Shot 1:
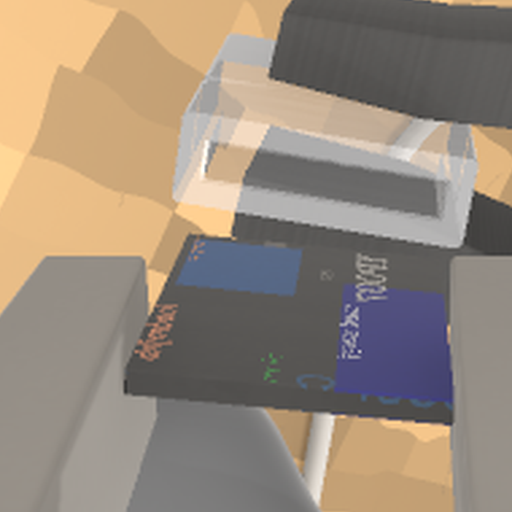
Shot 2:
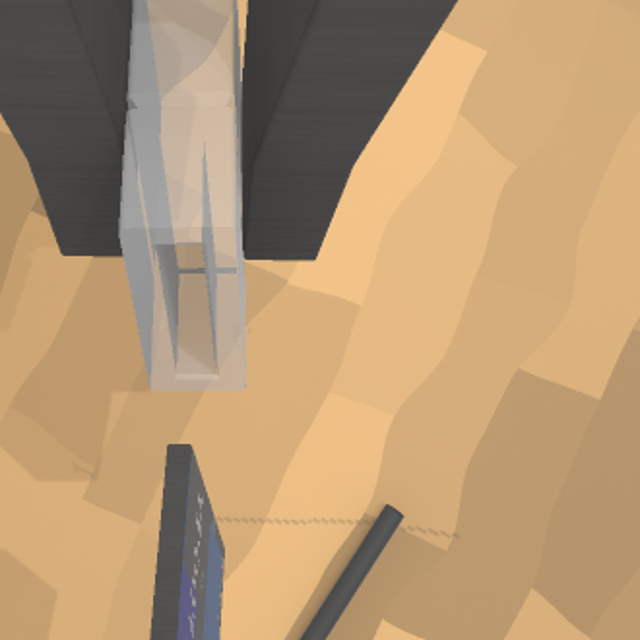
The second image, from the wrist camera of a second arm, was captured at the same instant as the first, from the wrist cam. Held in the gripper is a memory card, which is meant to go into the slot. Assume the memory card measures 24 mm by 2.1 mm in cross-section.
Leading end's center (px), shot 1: (313, 255)
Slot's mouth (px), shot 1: (324, 180)
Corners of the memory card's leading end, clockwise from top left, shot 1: (188, 232), (438, 257), (436, 278), (187, 253)
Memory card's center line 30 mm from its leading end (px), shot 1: (292, 386)
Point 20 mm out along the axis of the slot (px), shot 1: (314, 248)
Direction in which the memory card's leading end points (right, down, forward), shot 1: [-0.02, -0.23, 0.97]
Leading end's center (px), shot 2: (198, 499)
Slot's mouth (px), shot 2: (188, 317)
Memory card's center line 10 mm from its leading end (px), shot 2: (190, 612)
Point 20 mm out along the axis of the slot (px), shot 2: (184, 513)
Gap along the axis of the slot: 19 mm
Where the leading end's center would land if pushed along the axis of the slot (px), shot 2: (201, 317)
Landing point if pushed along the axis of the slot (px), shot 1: (323, 191)
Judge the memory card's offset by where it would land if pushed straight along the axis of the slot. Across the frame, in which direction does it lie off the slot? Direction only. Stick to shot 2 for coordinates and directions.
right
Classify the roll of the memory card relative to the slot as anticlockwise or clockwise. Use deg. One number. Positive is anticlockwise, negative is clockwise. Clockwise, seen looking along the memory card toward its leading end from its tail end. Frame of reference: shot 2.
+4
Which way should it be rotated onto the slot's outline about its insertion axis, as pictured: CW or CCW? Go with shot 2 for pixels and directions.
CW
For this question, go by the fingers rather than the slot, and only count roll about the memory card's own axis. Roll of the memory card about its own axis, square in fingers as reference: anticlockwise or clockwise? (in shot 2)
Clockwise
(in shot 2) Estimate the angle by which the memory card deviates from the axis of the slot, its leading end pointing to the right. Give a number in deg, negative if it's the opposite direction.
+3
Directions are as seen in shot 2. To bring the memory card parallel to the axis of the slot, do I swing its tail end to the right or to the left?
Right
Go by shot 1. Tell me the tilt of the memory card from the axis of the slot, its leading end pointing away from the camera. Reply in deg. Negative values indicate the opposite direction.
+3
